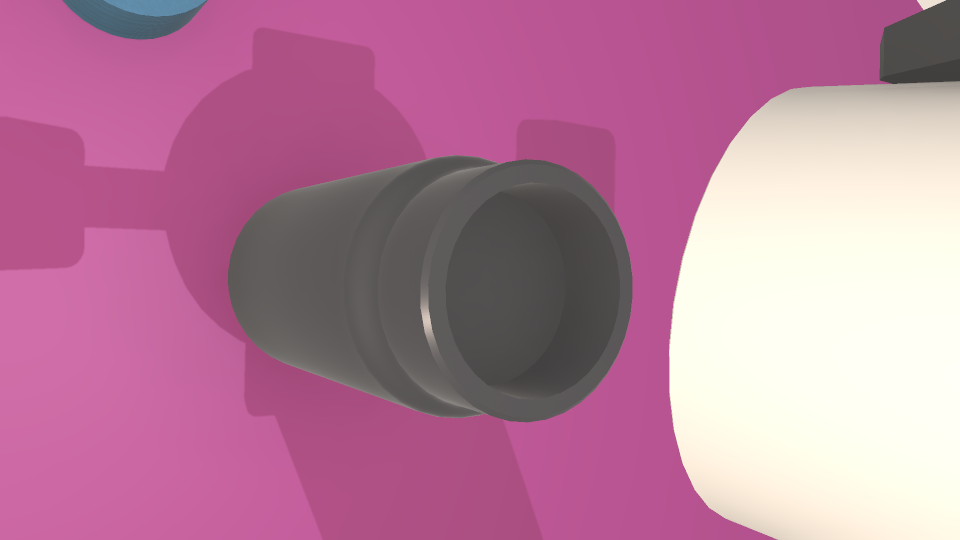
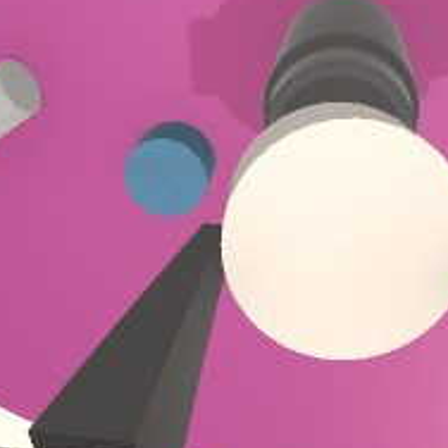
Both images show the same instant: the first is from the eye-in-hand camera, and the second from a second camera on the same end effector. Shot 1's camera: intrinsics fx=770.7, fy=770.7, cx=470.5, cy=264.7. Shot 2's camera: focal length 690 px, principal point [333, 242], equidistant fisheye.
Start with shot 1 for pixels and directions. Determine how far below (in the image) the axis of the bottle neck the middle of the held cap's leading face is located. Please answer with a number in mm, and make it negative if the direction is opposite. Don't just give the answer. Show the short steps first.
Leading end at [790, 308], bottle neck at [539, 290]
Gap along the axis ≈ 50.6 mm
Pushed straight on, it lands at [539, 292]
Its miss has a component of 1.4 px down in the image
Scale that way ≈ 5.65 px/mm
Offset = 1.4 / 5.65 = 0.2 mm
Answer: 0.2
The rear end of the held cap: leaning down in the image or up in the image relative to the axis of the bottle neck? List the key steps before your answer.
Leading end at [790, 308]
10 mm back along its center line: [877, 323]
If it were straight, that would be at [869, 313]
The difference has a component of 9.9 px down in the image
At about 9.01 px/mm, that's 9.9 / 9.01 = 1.1 mm
Its rear end leans asin(1.1 / 10) = 6° that way, so its leading end points up in the image
Answer: down
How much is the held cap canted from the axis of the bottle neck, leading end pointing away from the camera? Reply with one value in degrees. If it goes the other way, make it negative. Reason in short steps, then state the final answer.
If it were straight, the held cap would be seen about 54° from end-on
It's seen about 66° from end-on
Its rear end leans 66 - 54 = 12° away from the camera, so its leading end points towards the camera
Answer: -12
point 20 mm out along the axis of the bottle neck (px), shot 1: [616, 295]
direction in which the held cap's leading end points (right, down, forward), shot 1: [-0.67, -0.13, 0.73]
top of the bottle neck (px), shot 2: [339, 135]
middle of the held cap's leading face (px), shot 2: [337, 210]
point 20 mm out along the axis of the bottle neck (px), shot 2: [338, 160]
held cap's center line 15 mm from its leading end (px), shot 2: [344, 229]
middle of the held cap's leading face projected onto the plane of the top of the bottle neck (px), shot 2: [340, 135]
